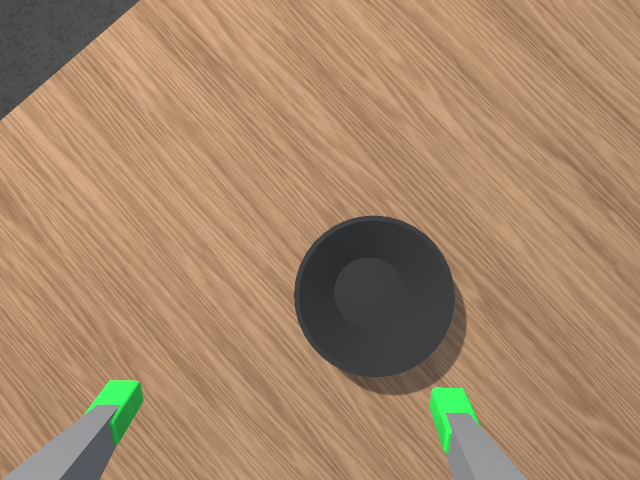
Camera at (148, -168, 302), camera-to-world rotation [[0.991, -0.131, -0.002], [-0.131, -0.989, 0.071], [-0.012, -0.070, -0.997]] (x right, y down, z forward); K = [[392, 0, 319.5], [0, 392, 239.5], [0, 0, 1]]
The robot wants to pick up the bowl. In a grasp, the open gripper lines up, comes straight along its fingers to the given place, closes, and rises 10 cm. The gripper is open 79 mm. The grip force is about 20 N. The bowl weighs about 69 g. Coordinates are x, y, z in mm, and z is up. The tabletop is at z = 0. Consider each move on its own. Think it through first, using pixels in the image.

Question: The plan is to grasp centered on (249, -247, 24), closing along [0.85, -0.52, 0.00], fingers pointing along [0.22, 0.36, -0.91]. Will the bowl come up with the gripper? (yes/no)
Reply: Open fingertips: (430, 337) and (536, 385)
Their height above the table: 24 mm
Way in: a finger hits the bowl at (425, 350).
Answer: no

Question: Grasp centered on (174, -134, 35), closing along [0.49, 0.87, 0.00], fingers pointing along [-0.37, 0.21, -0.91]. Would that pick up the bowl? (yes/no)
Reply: Open fingertips: (334, 266) and (376, 159)
Their height above the table: 35 mm
Way in: clear.
The fingers overlap it by 1 mm from their tips.
They meet a corner or a slope.
That's too steep for friction to hold.
Answer: no
